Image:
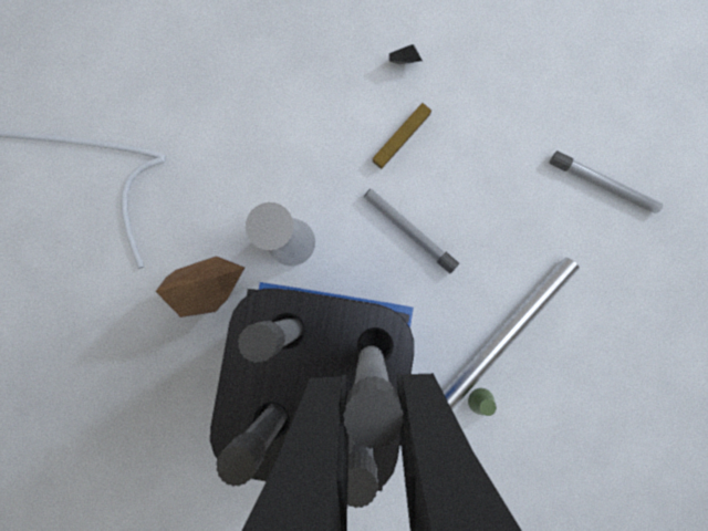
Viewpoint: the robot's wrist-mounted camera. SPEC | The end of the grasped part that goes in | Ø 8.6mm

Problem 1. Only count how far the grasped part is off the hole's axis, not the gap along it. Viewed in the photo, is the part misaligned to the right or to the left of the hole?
Left
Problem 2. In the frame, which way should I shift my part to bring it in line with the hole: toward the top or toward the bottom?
top
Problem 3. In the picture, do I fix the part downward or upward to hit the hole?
Fix it upward in the picture.
